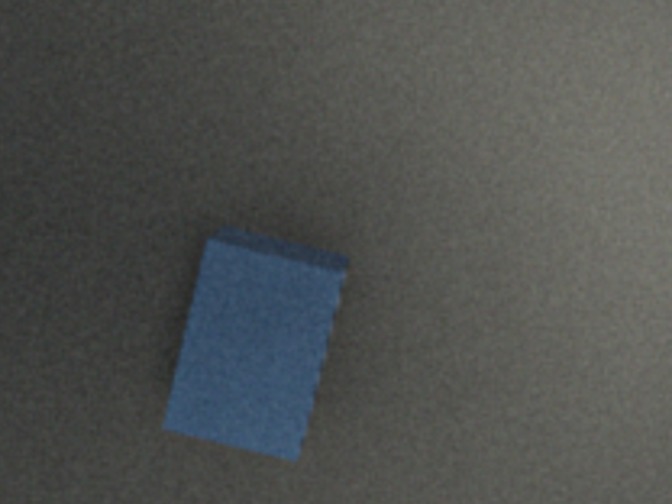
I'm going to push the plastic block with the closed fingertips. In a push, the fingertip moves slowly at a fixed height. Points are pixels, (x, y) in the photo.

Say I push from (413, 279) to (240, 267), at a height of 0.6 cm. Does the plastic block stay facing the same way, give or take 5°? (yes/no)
no
